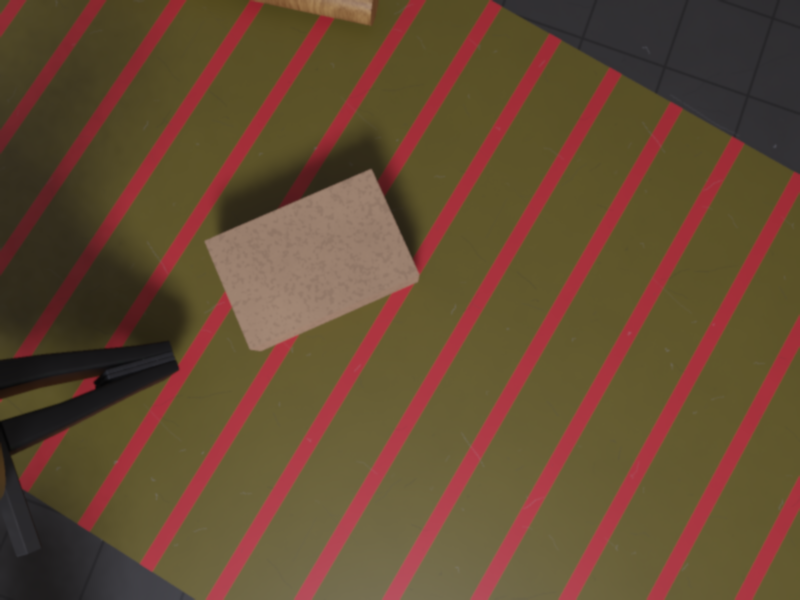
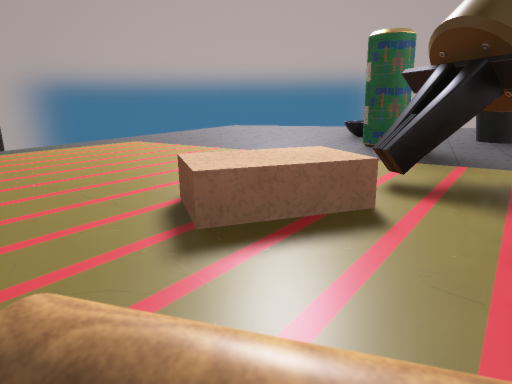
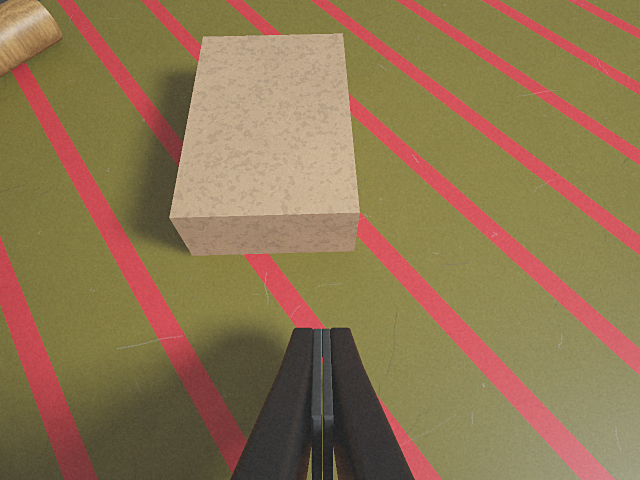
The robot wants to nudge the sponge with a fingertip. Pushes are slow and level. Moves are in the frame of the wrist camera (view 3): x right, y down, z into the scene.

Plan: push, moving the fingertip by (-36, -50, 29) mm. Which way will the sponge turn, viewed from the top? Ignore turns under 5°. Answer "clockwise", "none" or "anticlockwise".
clockwise
